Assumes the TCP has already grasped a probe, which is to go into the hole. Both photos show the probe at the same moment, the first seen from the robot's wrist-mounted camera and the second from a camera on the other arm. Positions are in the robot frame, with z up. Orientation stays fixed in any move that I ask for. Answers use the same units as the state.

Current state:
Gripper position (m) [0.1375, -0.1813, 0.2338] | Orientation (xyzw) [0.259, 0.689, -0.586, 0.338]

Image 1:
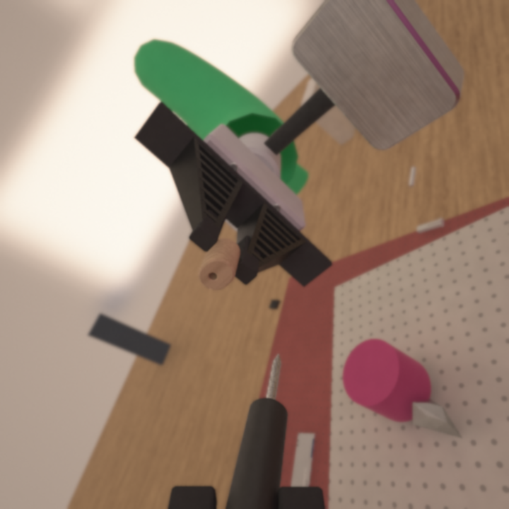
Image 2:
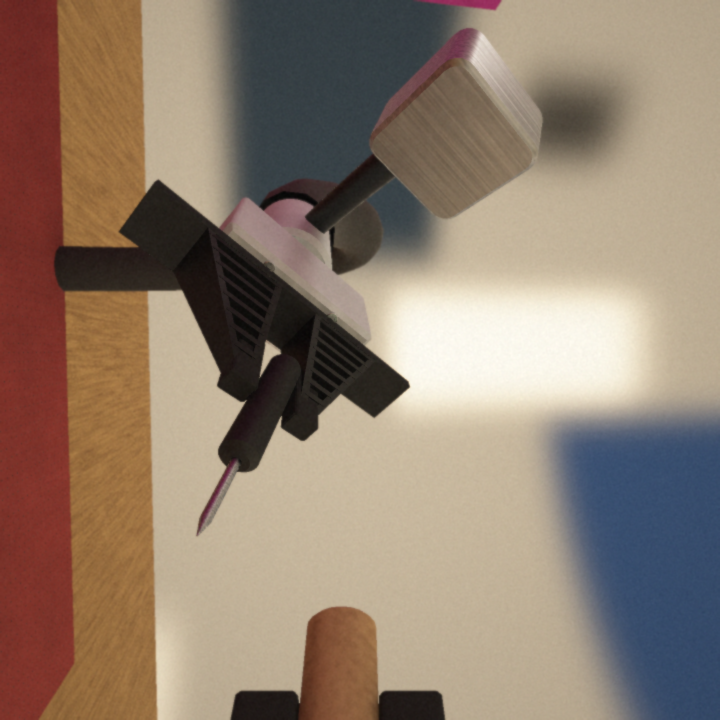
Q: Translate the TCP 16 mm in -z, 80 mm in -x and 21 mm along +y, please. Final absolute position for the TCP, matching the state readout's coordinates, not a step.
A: [0.0575, -0.1603, 0.2178]

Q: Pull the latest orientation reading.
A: [0.259, 0.689, -0.586, 0.338]
